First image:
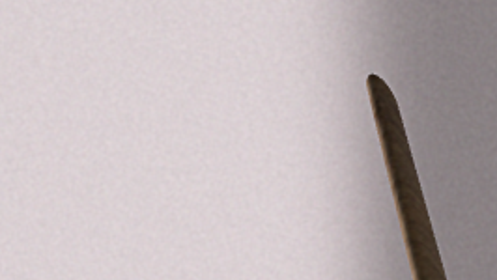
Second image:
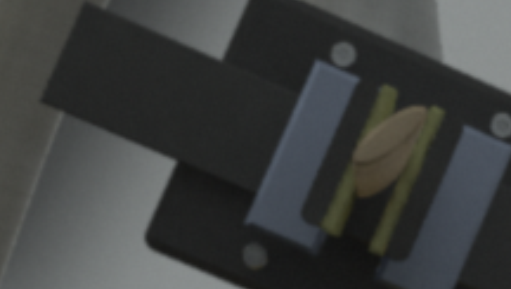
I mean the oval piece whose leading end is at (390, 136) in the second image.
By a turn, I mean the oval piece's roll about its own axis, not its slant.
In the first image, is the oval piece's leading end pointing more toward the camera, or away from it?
Away

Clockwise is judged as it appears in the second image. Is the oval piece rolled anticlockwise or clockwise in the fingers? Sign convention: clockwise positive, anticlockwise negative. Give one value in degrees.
29

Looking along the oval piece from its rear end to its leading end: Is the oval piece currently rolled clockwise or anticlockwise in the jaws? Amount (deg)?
29 degrees anticlockwise

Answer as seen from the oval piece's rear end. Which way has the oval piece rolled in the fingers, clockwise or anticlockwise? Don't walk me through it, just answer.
Anticlockwise

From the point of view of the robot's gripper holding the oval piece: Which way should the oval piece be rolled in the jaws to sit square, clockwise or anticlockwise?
Clockwise
